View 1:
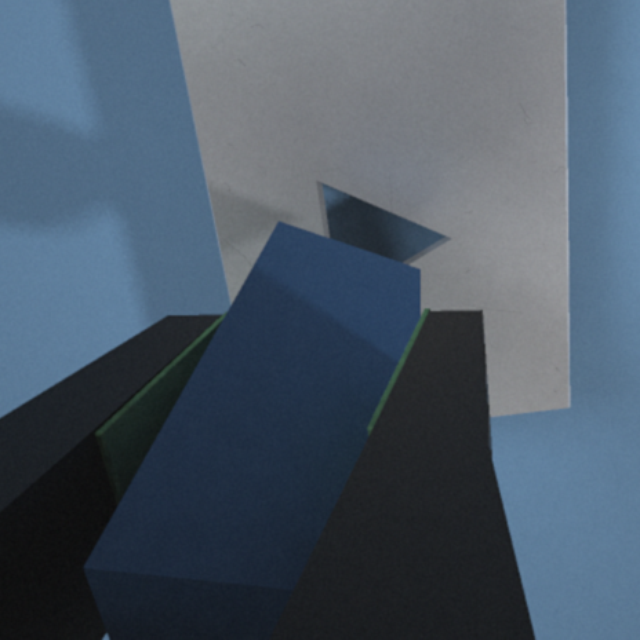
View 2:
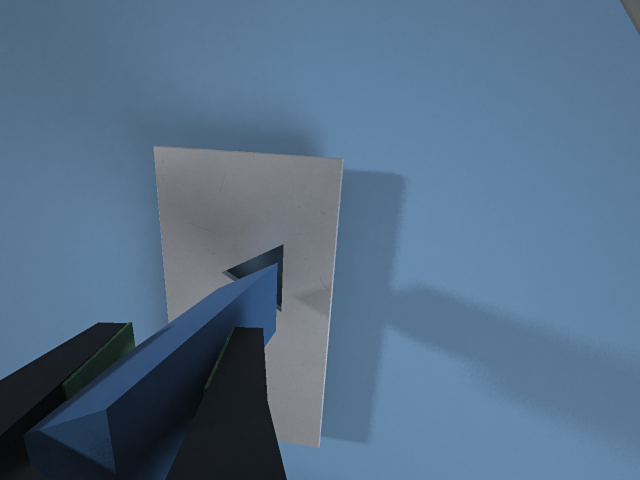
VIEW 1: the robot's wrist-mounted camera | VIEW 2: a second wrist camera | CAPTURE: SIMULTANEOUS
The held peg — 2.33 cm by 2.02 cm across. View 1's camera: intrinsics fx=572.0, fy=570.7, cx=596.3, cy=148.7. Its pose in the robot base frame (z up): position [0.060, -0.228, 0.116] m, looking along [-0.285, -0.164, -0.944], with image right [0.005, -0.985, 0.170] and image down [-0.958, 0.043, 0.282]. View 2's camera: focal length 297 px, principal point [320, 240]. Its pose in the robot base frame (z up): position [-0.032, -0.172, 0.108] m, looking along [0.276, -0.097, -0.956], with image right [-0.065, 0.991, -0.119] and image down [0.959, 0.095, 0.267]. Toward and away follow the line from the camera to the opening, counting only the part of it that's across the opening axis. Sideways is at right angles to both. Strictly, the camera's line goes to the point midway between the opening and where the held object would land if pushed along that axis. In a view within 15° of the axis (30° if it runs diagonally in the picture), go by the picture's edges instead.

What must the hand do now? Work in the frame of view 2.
Tilt the held peg's back end 7° to the right, pivoting on its tip. Move the held peg 0.0026 m to the left. Then slide it straight in.
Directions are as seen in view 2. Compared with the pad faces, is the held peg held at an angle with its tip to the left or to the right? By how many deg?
15° right
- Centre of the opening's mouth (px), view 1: [368, 244]
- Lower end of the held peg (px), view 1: [335, 280]
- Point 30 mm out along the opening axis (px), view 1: [324, 338]
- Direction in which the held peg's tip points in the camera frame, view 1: [-0.28, -0.29, 0.92]
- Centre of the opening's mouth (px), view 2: [261, 277]
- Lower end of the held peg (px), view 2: [256, 294]
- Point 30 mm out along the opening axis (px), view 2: [226, 321]
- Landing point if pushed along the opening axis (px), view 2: [268, 278]
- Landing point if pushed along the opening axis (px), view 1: [354, 244]
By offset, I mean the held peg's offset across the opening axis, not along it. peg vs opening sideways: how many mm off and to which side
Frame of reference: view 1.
2.3 mm, left
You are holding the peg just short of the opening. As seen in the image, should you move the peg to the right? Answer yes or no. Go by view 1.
Yes
